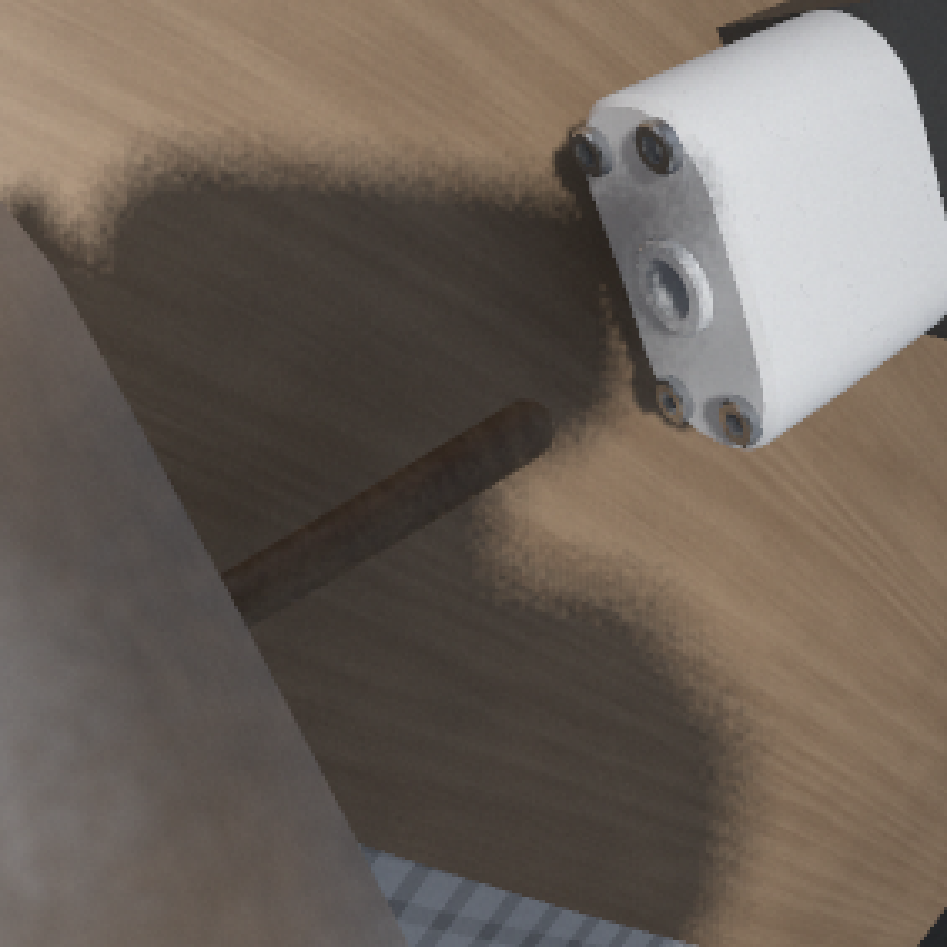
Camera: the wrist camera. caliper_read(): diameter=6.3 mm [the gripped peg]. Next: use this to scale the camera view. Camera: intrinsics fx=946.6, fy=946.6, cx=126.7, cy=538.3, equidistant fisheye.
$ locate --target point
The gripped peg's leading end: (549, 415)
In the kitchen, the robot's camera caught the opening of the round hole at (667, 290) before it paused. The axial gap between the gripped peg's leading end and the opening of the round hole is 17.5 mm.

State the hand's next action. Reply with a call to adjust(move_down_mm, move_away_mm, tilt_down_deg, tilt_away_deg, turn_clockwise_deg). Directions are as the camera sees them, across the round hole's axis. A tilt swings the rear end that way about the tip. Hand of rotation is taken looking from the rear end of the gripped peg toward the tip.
adjust(-5.3, -4.7, -2, -5, 0)
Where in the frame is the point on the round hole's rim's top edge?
(651, 261)
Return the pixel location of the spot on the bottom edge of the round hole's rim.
(683, 319)
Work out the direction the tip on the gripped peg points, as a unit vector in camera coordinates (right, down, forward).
[0.85, -0.50, -0.15]
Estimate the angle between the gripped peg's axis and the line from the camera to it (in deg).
73 degrees
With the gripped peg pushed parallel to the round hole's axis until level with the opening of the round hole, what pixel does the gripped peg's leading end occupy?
(672, 344)
